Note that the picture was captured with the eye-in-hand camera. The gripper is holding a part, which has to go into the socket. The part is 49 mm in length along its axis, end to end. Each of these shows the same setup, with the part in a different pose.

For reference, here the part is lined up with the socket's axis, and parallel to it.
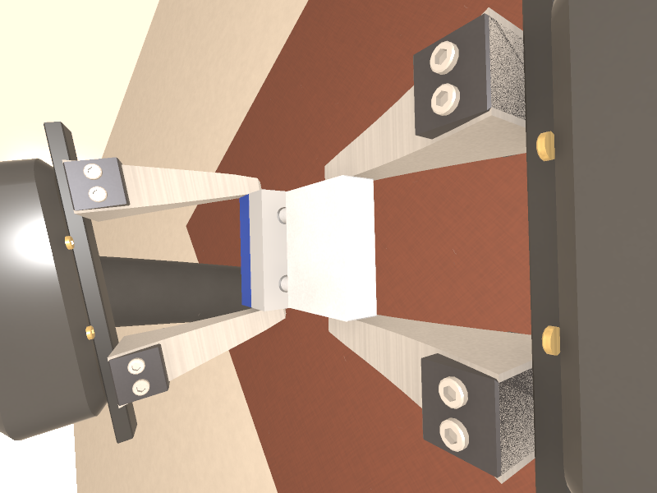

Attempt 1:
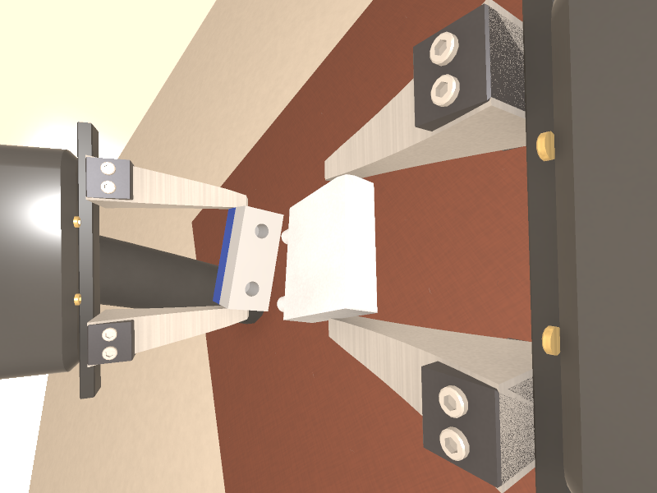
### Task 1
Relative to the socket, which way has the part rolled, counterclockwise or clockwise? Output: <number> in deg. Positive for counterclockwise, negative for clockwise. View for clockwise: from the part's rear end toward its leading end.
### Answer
-2.7
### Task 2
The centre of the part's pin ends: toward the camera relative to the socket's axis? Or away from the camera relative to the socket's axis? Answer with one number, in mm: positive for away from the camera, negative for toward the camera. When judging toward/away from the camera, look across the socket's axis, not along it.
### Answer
-0.5
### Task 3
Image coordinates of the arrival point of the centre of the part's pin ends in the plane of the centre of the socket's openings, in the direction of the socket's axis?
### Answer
[255, 264]
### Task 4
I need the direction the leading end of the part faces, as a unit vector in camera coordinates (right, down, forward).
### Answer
[-0.59, 0.25, 0.77]
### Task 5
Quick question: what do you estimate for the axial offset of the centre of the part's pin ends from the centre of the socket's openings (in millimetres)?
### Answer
31.5

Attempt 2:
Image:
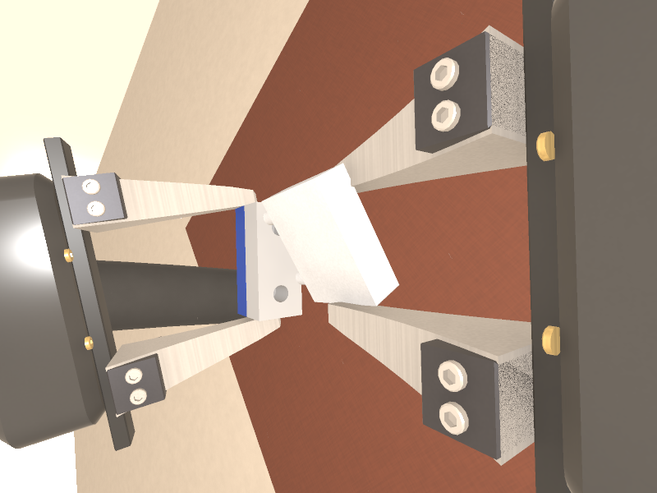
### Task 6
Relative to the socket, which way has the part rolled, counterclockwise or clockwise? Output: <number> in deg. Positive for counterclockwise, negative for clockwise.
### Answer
27.9
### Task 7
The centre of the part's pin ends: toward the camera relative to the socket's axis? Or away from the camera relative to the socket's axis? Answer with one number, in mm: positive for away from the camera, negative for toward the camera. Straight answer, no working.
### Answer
0.1
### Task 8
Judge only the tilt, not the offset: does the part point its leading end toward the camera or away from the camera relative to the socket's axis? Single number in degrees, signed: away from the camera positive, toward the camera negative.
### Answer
-0.2
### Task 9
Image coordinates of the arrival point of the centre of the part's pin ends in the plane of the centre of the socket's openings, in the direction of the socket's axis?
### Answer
[280, 248]
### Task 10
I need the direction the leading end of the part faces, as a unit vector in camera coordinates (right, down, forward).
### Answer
[-0.59, 0.09, 0.81]
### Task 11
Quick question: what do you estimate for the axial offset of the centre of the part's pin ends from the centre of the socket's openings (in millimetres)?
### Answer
4.9

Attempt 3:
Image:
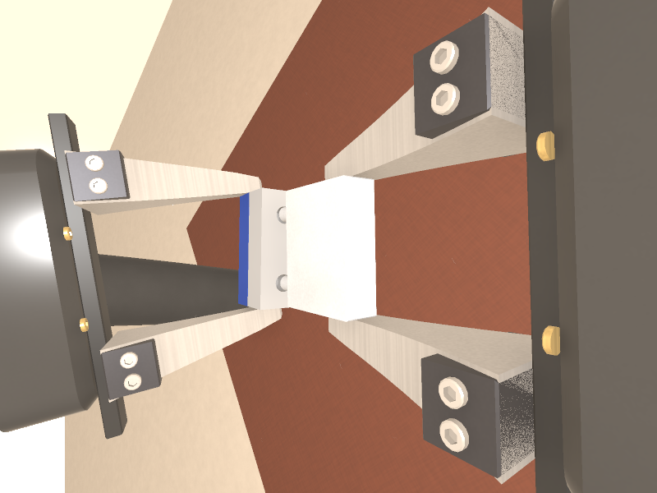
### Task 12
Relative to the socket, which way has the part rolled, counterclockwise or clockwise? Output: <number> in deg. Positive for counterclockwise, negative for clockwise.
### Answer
2.3
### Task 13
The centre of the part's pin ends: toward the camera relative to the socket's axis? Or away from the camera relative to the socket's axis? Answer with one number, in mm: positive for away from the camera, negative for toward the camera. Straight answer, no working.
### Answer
0.5
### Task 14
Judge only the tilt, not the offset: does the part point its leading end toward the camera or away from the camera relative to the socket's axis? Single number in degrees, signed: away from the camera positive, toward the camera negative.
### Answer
-0.3
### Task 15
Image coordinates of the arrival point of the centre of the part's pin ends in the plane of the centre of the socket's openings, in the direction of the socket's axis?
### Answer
[284, 248]
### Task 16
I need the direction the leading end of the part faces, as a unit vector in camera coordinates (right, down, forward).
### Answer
[-0.59, 0.01, 0.81]
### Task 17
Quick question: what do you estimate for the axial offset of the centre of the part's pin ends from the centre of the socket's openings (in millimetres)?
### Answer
0.6

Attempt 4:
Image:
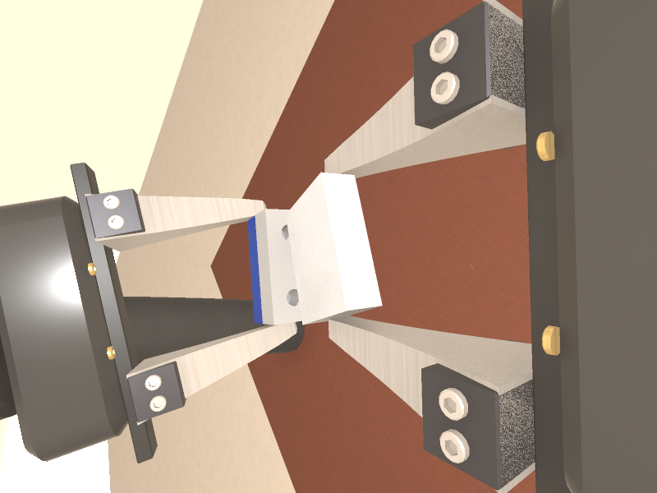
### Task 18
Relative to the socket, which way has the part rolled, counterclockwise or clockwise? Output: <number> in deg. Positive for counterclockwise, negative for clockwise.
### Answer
0.0
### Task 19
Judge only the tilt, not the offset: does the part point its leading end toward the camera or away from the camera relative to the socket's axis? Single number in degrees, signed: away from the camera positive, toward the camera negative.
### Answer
4.1
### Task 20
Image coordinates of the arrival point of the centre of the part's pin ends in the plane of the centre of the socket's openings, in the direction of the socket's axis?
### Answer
[292, 274]
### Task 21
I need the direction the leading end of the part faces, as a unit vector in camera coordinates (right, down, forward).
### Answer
[-0.42, 0.30, 0.86]
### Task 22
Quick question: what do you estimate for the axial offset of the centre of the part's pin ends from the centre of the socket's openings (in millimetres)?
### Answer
5.2

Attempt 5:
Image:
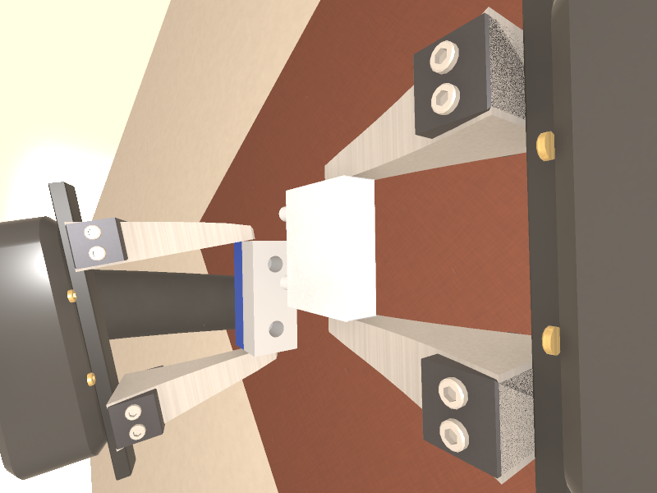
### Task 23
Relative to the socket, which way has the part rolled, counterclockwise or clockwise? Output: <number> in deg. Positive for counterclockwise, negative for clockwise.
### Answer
0.0
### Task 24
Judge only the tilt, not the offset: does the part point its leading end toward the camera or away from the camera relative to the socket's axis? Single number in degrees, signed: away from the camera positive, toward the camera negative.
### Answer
-2.1
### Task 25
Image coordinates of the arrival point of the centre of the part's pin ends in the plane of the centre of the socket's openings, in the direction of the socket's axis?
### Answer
[275, 248]
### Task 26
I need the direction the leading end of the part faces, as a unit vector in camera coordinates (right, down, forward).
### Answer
[-0.59, 0.00, 0.81]
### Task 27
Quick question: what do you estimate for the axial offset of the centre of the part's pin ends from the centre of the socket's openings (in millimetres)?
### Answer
9.3

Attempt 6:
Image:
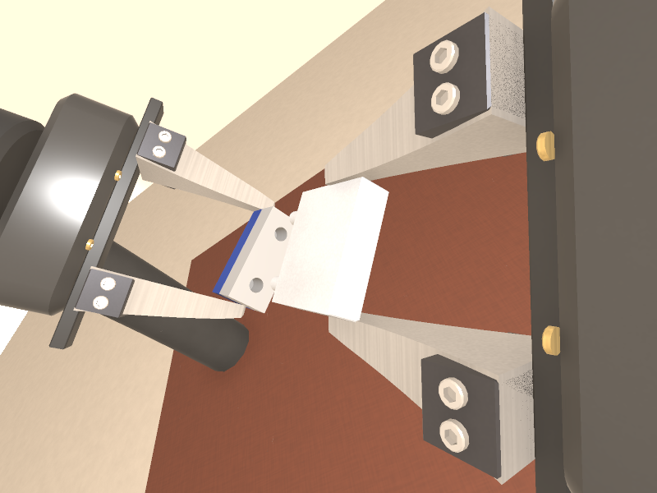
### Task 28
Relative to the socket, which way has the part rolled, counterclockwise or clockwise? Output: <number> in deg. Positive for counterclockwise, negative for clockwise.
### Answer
10.2
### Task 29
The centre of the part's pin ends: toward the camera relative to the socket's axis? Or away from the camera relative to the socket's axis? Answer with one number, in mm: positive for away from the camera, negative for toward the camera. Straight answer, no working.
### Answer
-6.7
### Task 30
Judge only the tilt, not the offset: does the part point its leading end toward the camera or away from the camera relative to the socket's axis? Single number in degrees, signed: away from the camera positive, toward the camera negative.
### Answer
0.0
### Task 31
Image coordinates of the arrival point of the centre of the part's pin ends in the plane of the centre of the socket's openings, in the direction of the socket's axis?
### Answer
[256, 251]
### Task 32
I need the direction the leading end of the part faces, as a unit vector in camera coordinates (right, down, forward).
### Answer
[-0.58, 0.02, 0.81]
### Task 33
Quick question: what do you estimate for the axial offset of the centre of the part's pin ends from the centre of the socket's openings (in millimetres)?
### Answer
29.9

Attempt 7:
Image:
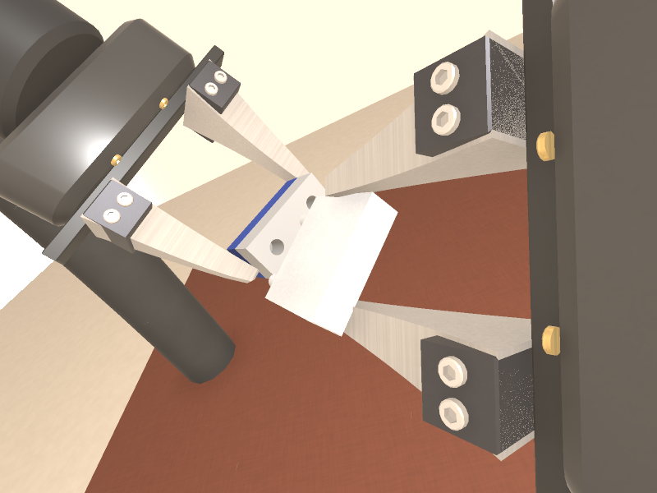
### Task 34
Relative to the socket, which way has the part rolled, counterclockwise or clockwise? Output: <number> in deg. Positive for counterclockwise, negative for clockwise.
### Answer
15.1
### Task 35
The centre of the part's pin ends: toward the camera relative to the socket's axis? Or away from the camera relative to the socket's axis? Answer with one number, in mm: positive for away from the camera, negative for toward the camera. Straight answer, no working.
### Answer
-9.9
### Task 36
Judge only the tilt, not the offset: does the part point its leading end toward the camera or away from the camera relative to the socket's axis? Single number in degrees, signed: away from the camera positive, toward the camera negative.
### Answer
4.4
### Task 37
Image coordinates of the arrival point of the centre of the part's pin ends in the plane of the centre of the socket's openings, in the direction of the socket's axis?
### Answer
[279, 250]
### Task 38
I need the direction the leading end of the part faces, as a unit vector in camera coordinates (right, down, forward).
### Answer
[-0.53, -0.08, 0.85]
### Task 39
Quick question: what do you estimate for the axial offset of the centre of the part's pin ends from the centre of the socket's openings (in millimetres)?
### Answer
10.5
